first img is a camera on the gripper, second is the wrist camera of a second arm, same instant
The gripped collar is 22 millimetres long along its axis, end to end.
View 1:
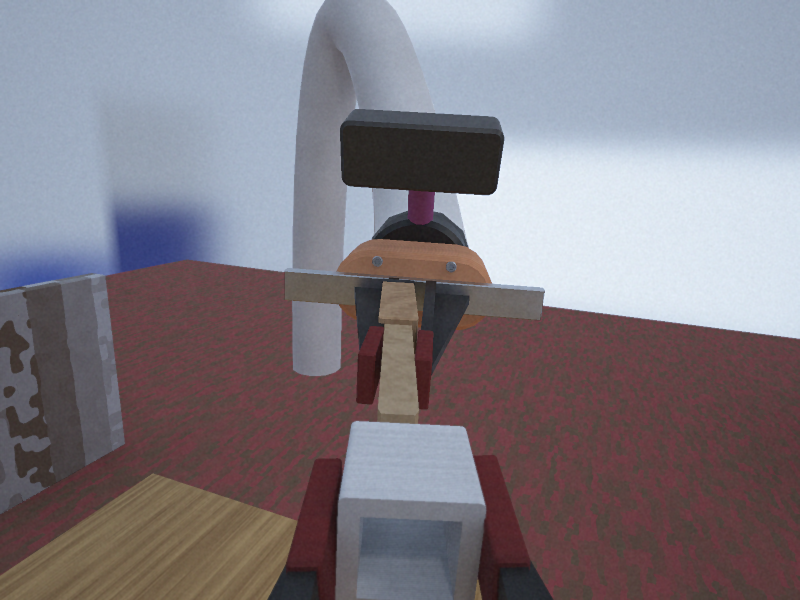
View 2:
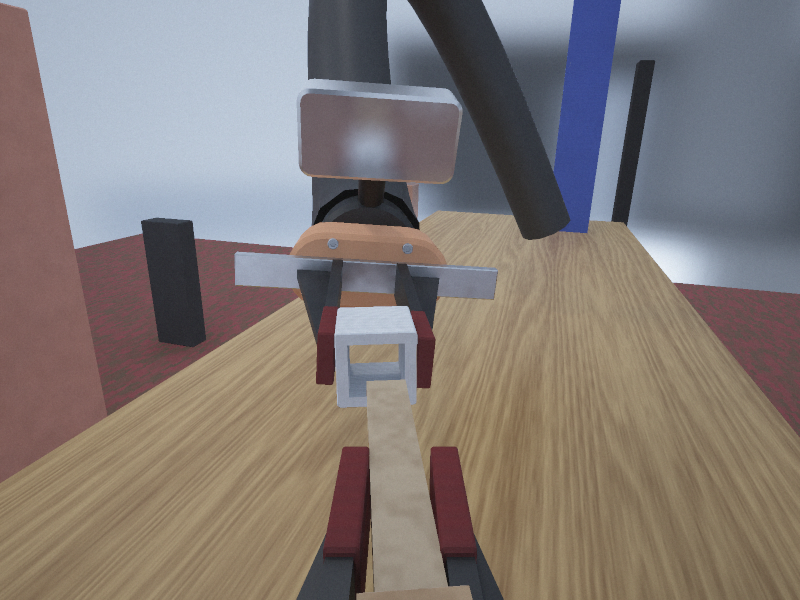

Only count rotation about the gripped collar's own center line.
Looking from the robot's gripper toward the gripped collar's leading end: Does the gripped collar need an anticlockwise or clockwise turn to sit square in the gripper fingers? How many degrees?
anticlockwise, 5°

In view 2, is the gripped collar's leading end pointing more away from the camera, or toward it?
toward

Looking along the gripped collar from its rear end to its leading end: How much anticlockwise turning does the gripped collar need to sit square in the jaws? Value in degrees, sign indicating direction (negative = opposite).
5

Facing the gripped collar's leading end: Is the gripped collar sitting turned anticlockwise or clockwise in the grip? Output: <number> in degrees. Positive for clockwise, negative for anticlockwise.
-5
